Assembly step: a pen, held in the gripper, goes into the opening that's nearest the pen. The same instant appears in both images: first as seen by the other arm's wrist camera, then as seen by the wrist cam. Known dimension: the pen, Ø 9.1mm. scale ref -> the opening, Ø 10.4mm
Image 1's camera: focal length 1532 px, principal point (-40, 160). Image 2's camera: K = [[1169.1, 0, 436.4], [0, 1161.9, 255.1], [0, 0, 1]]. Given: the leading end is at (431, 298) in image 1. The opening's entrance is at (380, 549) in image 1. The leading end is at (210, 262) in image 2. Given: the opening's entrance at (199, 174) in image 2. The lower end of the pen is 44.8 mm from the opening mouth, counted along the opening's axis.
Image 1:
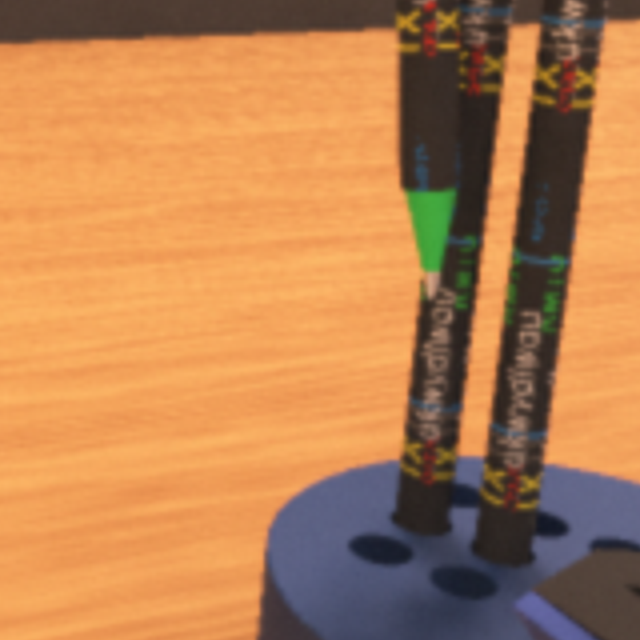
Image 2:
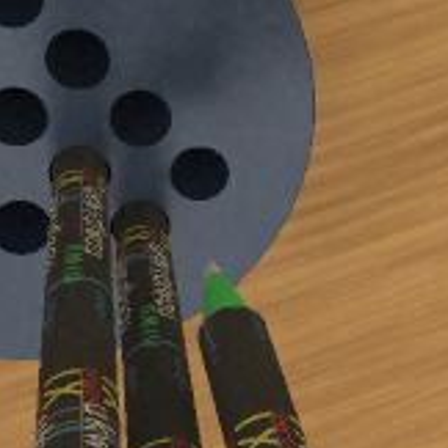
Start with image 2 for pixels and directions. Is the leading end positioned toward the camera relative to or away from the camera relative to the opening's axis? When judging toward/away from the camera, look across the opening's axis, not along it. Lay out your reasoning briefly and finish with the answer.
Image 2: leading end at (210, 262), opening at (199, 174)
Image 1: leading end at (431, 298), opening at (380, 549)
Let g be the gap along the axis, d the offset away from image 2's camera, and s the offset to the right in image 2
s ≈ -1.5 mm
In image 2 it looks 12.7 mm out along the axis: 0.36 g + 0.93 d + 0.01 s = 12.7
In image 1 it looks 39.0 mm out along the axis: 0.89 g + 0.38 d - 0.25 s = 39.0
Solving: g = 45.0 mm, d = -3.7 mm
=> Toward
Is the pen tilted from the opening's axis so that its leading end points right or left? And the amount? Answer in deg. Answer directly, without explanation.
Left, 2 degrees
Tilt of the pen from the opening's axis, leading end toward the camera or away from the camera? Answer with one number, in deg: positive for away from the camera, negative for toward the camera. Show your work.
If it were straight, the pen would be seen about 25° from end-on
It's seen about 34° from end-on
Its tail end leans 34 - 25 = 9° away from the camera, so its leading end points toward the camera
=> -9
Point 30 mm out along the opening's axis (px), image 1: (400, 378)
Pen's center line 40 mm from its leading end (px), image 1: (427, 40)
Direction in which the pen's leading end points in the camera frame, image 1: [0.04, 0.99, 0.11]
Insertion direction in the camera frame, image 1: [-0.03, 0.97, 0.24]
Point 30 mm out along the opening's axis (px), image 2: (216, 241)
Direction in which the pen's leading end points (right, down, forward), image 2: [-0.32, -0.54, 0.78]
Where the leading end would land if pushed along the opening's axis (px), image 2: (186, 156)
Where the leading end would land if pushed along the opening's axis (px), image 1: (401, 559)
